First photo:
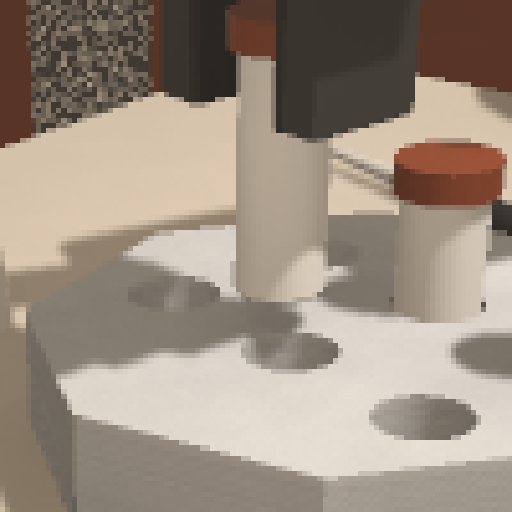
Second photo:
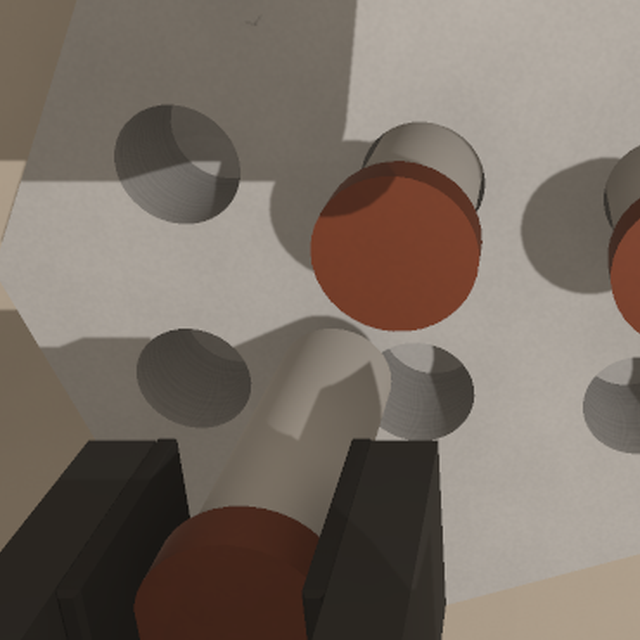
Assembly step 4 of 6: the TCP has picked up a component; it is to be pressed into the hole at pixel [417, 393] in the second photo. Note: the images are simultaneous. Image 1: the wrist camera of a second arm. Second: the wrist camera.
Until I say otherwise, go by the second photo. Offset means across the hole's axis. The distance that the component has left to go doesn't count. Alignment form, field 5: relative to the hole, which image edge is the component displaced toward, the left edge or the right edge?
Left edge
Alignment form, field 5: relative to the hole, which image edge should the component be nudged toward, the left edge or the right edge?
Right edge
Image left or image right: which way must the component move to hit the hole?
Image right
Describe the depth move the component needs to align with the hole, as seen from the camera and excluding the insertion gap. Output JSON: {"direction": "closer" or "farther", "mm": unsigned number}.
{"direction": "farther", "mm": 3}
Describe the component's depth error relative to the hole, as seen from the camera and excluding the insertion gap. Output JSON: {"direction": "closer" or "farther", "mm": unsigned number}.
{"direction": "closer", "mm": 3}
